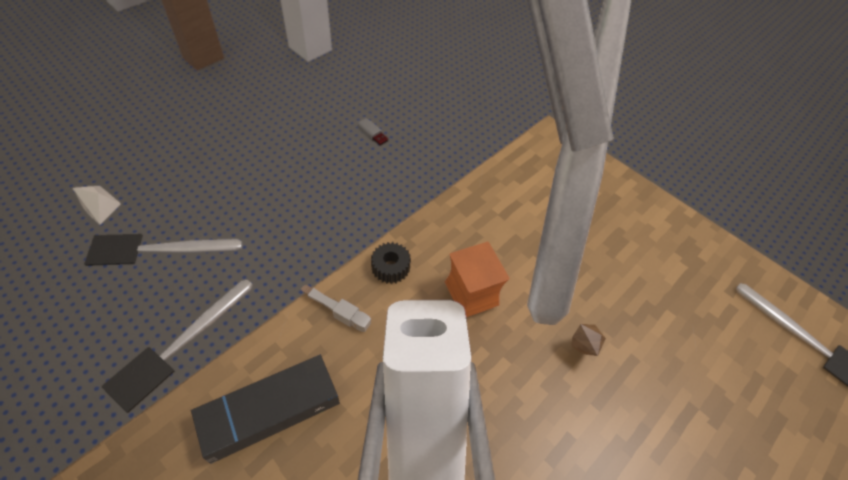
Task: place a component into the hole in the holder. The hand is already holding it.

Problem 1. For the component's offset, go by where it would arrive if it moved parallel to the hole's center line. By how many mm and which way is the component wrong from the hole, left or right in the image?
34 mm right

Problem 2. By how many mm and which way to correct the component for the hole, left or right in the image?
34 mm left

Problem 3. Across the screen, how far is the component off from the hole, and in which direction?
34 mm to the right

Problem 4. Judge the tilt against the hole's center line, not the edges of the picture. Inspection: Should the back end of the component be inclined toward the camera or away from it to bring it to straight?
The back end should be inclined 6.9° toward the camera.

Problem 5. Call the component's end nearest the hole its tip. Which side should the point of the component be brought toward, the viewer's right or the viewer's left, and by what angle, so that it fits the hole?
The viewer's right, 5.5°
